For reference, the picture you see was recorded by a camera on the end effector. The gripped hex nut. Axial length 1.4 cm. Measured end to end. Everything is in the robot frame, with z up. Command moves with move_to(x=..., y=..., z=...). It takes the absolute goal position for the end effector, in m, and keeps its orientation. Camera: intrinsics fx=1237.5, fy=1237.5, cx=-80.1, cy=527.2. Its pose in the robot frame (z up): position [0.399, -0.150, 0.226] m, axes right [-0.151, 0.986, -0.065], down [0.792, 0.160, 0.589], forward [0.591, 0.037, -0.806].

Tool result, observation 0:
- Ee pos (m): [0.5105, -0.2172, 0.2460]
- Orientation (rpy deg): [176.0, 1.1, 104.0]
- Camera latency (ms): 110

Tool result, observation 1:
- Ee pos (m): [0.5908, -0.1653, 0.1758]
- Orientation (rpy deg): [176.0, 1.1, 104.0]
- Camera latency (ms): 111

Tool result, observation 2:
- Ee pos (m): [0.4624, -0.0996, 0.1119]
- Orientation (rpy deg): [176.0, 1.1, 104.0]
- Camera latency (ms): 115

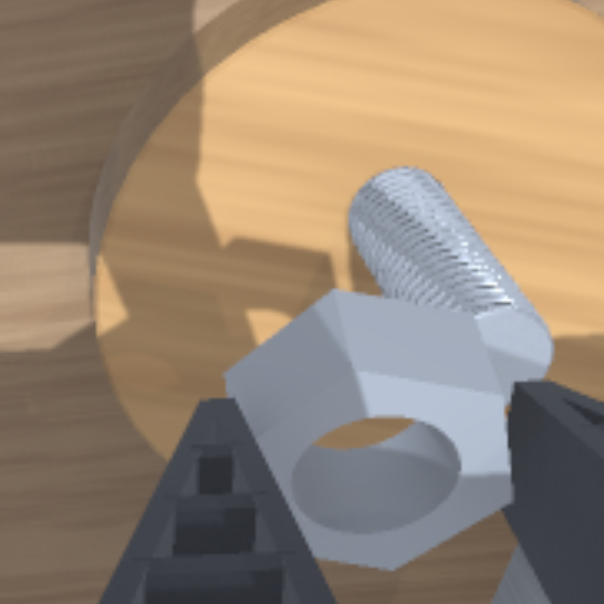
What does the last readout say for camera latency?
115 ms
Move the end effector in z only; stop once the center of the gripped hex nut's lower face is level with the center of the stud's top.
move_to(x=0.4624, y=-0.0996, z=0.0849)
